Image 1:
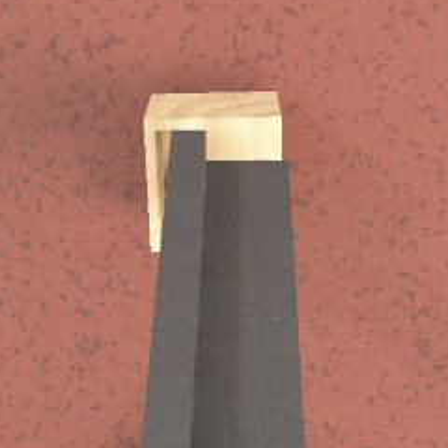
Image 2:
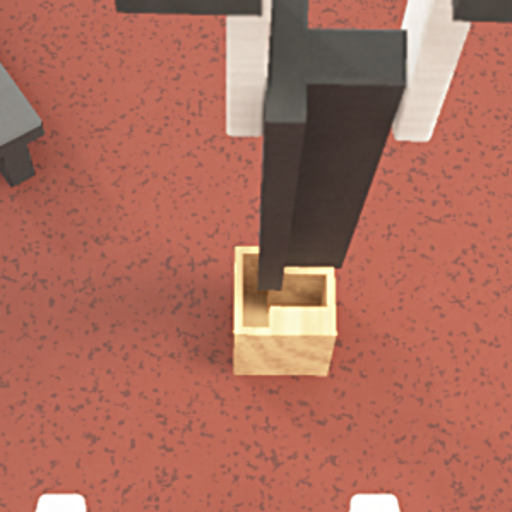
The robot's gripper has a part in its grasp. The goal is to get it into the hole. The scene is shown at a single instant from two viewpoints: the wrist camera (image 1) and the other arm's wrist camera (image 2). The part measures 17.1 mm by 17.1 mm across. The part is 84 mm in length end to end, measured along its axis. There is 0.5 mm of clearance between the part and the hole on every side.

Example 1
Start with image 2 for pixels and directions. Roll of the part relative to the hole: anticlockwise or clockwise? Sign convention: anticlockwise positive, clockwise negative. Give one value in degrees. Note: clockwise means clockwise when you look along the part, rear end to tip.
-1

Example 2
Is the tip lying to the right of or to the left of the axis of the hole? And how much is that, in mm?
2.2 mm right

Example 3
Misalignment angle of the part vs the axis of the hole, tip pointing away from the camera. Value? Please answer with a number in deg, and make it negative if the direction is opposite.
16

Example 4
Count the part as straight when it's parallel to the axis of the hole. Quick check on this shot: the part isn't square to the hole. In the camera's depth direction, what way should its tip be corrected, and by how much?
Toward the camera, 16°

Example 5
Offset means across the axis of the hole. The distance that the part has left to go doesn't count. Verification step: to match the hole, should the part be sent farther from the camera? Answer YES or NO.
NO

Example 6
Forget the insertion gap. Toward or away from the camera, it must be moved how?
Toward the camera

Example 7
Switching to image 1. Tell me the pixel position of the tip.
[230, 179]

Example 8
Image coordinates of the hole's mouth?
[214, 186]

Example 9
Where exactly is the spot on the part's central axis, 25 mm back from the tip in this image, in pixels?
[229, 278]

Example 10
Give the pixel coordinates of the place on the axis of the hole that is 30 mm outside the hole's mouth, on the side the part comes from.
[212, 247]

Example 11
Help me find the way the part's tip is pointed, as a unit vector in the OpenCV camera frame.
[0.01, -0.69, 0.72]

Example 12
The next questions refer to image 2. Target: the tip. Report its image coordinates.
[299, 251]

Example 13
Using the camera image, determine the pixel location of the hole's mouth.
[284, 290]

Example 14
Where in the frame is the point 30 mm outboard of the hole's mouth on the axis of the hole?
[293, 209]

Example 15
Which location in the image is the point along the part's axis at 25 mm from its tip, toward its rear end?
[307, 211]

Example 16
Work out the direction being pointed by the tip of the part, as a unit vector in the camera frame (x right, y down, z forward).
[0.03, 0.11, 0.99]

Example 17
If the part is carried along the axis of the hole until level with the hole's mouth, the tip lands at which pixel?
[296, 275]

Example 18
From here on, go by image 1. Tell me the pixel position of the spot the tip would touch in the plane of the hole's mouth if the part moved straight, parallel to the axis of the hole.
[230, 163]
